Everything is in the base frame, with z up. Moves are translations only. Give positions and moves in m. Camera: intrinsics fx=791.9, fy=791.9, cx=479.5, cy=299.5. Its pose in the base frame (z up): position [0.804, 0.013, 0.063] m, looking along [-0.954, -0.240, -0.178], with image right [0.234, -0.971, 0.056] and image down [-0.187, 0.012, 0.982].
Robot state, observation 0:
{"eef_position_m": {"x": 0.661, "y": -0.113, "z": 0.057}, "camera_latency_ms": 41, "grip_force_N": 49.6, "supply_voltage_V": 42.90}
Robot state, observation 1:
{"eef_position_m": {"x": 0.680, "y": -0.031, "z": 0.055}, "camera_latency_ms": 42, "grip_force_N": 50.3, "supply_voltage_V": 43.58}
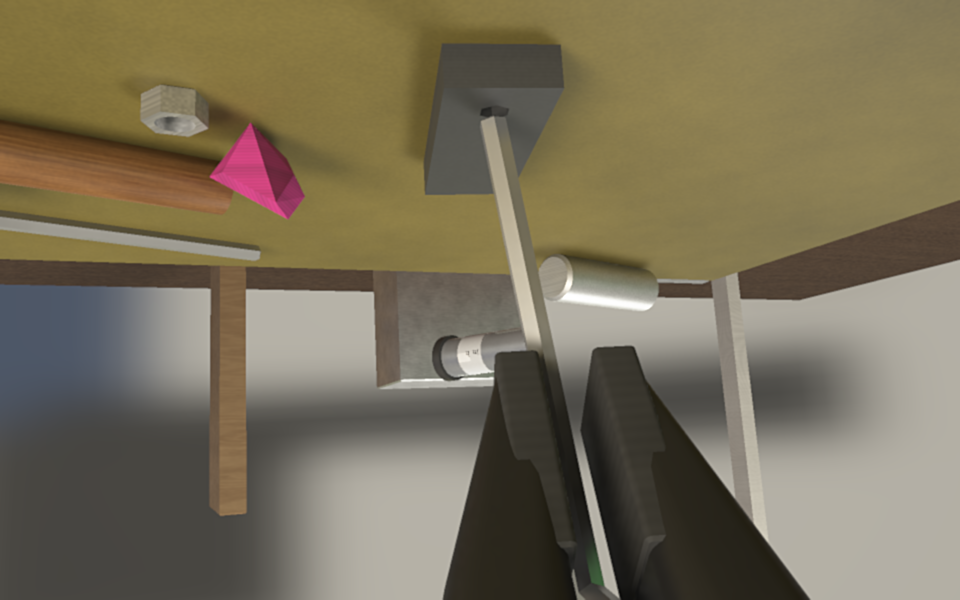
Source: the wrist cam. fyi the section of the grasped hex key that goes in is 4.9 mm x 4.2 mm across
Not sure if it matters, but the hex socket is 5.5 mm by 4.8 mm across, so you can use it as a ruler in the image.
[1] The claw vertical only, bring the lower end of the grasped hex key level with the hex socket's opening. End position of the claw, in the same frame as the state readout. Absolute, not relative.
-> {"x": 0.680, "y": -0.031, "z": 0.054}

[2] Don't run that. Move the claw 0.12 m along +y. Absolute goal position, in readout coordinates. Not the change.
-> {"x": 0.680, "y": 0.089, "z": 0.055}
